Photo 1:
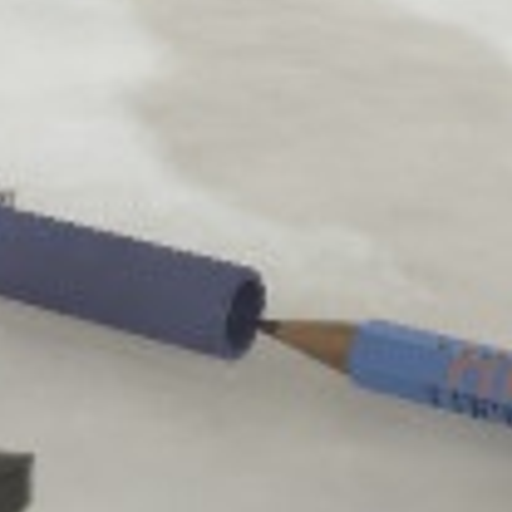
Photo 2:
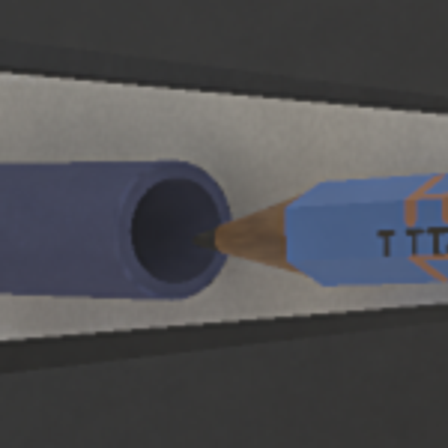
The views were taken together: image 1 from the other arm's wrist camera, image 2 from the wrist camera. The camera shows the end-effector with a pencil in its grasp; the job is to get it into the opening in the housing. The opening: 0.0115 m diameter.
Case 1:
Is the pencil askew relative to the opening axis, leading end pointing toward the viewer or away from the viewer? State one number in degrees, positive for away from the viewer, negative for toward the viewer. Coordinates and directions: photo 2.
0
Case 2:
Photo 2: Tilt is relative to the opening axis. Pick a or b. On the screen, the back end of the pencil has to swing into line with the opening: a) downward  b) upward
a
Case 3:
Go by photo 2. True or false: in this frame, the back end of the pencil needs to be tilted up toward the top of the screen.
False
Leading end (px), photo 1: x=254, y=324
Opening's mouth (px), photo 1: x=244, y=315
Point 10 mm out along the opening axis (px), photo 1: x=300, y=330
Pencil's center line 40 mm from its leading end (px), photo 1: x=499, y=385
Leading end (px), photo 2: x=196, y=240
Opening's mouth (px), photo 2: x=177, y=230
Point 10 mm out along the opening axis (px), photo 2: x=242, y=231
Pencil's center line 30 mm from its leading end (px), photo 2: x=408, y=229
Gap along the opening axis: 2.4 mm
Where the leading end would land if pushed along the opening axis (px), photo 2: x=181, y=240
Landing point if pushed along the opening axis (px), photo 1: x=240, y=320
